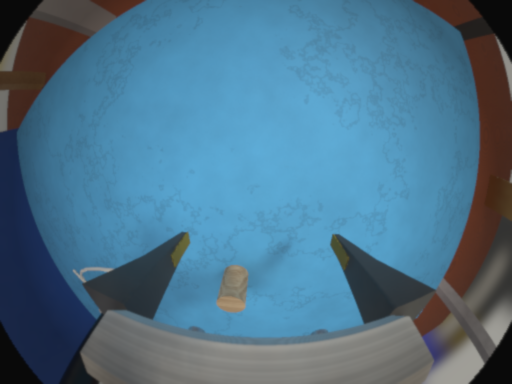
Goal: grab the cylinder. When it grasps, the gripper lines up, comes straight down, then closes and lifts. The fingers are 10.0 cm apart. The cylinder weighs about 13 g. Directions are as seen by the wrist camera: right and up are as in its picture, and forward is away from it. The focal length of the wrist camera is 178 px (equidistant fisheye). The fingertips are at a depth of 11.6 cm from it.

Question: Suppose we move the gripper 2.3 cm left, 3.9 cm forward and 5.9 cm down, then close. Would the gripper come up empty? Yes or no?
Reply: No
